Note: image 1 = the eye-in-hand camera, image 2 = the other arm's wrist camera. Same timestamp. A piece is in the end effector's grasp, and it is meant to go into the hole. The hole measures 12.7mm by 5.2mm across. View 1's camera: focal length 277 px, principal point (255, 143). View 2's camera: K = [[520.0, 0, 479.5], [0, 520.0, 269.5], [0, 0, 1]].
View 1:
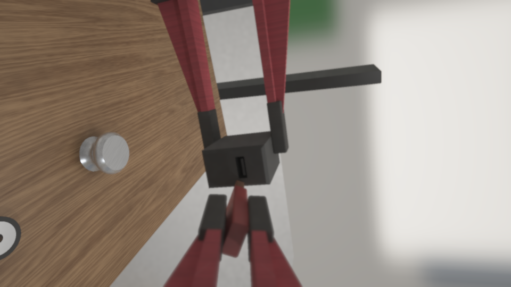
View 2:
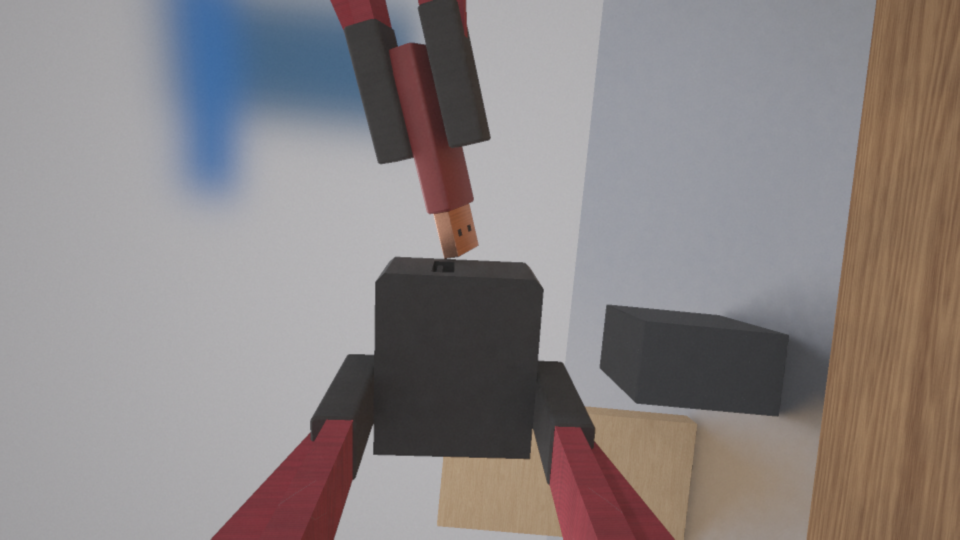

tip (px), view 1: (236, 190)
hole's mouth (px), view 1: (241, 167)
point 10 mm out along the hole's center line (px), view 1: (236, 173)
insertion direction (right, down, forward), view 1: [0.21, -0.23, 0.95]
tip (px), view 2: (462, 252)
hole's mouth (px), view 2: (443, 266)
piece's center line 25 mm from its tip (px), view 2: (440, 157)
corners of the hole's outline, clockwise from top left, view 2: (434, 261), (454, 261), (454, 272), (431, 271)
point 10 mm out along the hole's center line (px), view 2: (445, 225)
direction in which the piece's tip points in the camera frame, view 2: [0.22, 0.95, 0.21]
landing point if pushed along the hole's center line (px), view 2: (461, 257)
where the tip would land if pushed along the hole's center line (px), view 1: (237, 189)
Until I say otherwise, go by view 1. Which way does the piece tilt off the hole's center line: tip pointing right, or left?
left
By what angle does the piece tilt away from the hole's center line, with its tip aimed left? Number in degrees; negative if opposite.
15
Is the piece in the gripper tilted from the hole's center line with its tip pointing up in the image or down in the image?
down
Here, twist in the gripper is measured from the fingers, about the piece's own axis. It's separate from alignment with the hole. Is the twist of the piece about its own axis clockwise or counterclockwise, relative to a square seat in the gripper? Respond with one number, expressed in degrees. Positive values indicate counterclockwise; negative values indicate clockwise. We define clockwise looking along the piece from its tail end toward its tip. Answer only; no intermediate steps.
-17
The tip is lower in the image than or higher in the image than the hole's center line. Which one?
lower
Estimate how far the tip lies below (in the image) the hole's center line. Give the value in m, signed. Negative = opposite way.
0.0136
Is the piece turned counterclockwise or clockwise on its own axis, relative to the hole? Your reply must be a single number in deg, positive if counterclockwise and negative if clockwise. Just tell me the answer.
-29
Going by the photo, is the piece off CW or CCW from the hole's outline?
It's off 29° CW.
